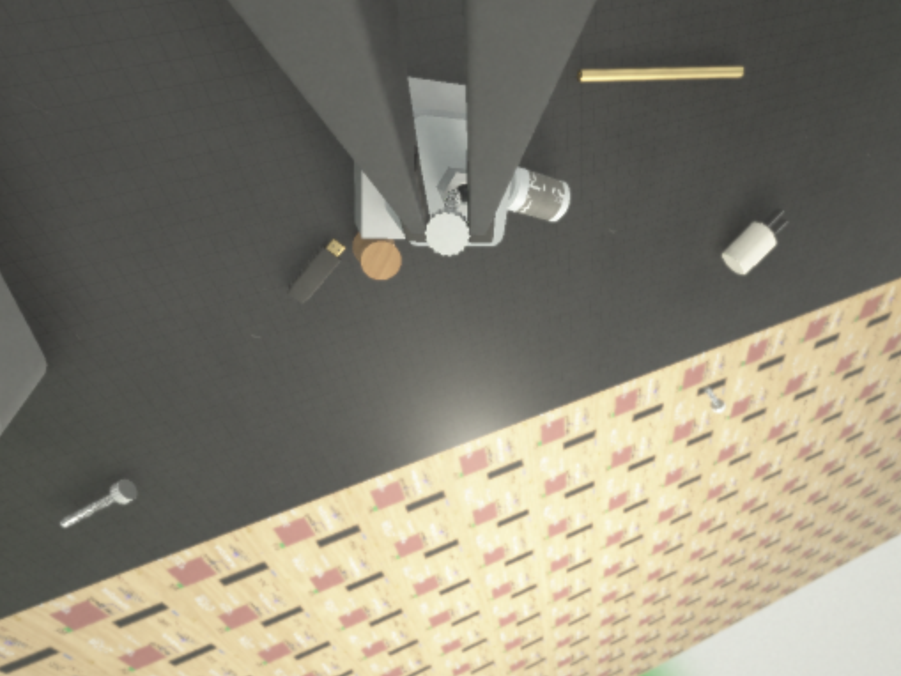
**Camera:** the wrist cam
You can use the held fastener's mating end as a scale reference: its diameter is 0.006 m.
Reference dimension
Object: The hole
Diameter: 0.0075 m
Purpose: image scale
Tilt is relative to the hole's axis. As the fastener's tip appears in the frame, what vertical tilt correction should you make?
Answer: Tip tilted down
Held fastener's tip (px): (453, 196)
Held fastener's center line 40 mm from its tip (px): (447, 232)
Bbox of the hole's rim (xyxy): [456, 184, 473, 203]
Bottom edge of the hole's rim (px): (465, 203)
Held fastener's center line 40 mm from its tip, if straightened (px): (491, 226)
